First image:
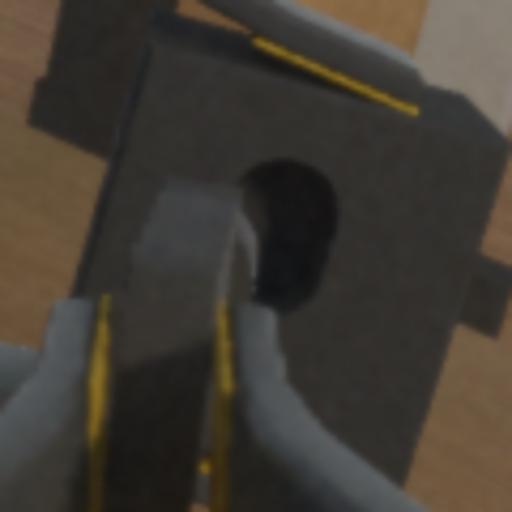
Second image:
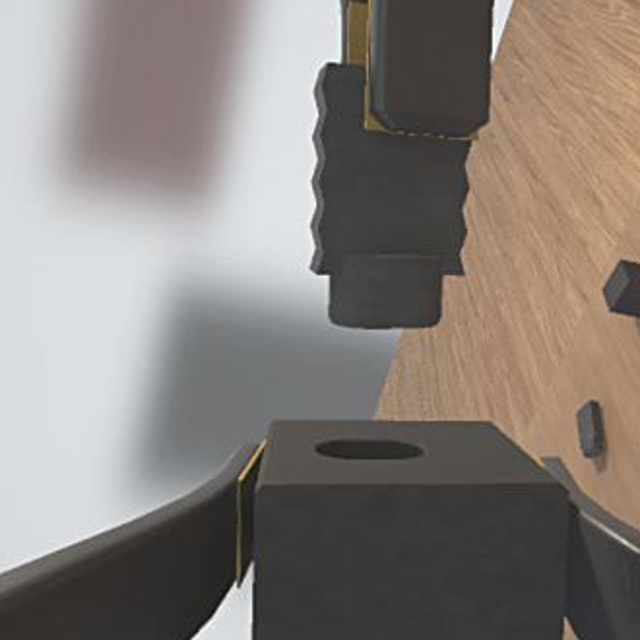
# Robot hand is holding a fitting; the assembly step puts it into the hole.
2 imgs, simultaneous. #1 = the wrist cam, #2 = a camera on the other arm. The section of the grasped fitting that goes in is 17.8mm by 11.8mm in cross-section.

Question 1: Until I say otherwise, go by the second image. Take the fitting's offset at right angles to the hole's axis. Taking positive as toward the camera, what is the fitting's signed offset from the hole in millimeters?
+9.4 mm
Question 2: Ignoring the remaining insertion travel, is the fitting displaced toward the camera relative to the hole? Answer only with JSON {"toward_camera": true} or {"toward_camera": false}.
{"toward_camera": true}
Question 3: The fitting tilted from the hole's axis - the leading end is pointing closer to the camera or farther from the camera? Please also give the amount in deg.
Farther, 6°
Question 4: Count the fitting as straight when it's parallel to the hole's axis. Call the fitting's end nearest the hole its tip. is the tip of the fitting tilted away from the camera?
yes
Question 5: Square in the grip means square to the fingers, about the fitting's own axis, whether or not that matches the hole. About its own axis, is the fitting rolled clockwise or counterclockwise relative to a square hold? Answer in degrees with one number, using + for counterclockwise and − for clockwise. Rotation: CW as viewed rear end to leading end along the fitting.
-6
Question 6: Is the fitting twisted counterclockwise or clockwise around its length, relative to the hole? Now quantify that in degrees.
Counterclockwise, 9°
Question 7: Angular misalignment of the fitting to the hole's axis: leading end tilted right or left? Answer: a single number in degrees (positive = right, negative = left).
0
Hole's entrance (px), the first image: (275, 238)
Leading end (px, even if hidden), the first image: (195, 278)
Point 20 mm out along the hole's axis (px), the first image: (286, 291)
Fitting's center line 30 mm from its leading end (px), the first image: (165, 373)
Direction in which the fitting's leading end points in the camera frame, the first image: [0.12, -0.09, 0.99]
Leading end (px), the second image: (384, 322)
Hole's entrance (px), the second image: (371, 448)
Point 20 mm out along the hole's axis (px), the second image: (374, 331)
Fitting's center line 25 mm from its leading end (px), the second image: (391, 158)
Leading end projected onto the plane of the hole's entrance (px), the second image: (380, 464)
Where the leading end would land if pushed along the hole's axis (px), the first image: (193, 221)
